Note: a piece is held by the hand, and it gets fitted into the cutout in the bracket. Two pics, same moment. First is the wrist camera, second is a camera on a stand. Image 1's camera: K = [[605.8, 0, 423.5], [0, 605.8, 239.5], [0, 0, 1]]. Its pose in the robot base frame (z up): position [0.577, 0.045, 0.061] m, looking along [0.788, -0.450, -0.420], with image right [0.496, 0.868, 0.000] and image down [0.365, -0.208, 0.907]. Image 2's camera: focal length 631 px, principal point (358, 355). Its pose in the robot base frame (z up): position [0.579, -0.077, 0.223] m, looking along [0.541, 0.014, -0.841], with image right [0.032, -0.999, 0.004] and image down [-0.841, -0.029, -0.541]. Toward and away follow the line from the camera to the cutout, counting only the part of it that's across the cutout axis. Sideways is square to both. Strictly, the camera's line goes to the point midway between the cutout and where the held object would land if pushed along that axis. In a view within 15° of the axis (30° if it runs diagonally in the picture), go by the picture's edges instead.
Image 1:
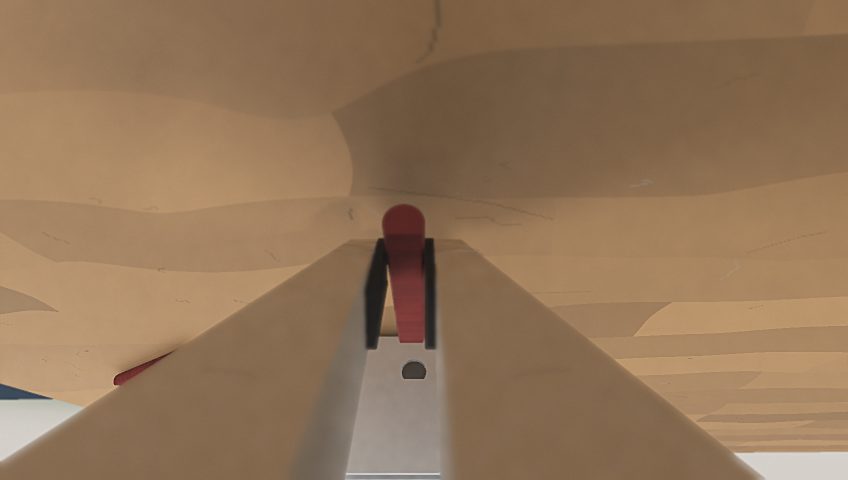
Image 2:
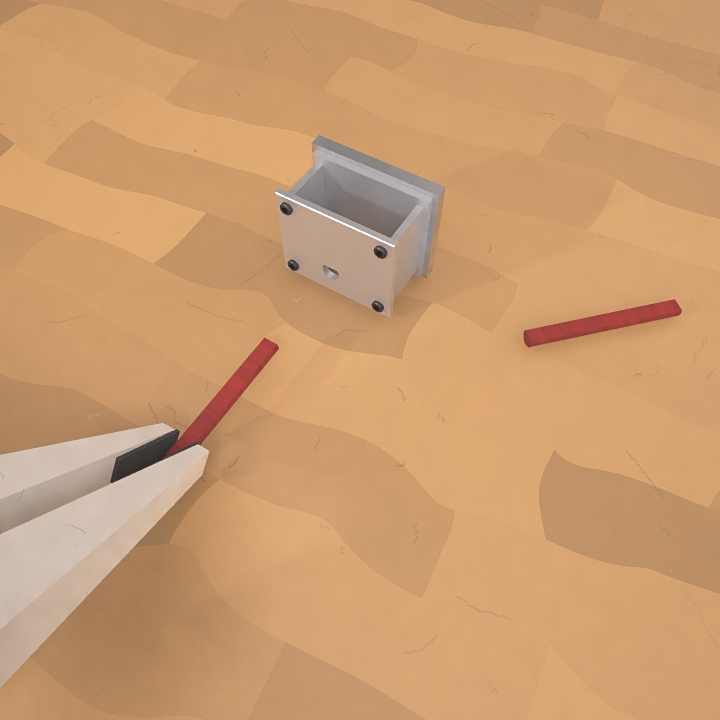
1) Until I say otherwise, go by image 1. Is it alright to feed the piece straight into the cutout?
Yes. It's lined up and straight, so slide it straight in.
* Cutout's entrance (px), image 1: (413, 371)
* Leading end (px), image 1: (411, 335)
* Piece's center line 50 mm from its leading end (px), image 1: (406, 266)
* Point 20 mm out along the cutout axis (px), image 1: (412, 357)
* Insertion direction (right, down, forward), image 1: [0.00, 0.42, 0.91]
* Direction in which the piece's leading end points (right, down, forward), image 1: [0.00, 0.42, 0.91]
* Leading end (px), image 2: (271, 343)
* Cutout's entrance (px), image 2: (330, 271)
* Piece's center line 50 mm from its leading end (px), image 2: (189, 441)
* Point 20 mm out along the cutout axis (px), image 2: (304, 303)
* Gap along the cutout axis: 43 mm
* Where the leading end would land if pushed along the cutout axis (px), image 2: (330, 272)
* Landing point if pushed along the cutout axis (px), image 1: (414, 370)
